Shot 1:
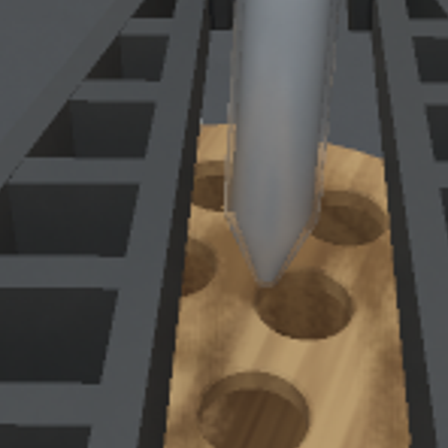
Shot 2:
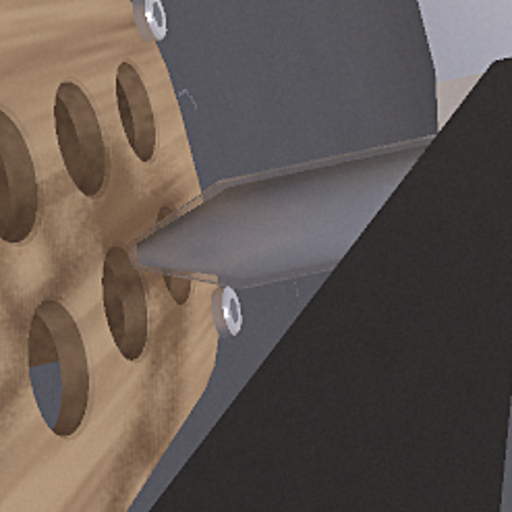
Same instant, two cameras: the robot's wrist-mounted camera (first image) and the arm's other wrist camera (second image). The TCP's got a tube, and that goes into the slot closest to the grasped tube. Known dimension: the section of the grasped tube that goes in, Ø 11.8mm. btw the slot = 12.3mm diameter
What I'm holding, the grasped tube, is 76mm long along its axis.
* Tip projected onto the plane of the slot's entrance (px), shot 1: (265, 293)
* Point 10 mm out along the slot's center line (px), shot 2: (219, 282)
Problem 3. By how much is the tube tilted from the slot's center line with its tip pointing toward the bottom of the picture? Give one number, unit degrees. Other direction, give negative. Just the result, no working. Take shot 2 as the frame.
0
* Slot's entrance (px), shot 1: (304, 301)
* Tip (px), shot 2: (133, 255)
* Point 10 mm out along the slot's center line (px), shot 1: (310, 235)
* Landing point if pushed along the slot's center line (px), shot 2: (114, 259)
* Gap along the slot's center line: 2 mm
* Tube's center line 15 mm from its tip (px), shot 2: (271, 225)
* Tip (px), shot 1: (266, 279)
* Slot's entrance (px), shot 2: (128, 301)
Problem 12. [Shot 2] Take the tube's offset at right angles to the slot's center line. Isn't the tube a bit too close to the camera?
Yes
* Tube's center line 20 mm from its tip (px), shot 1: (276, 144)
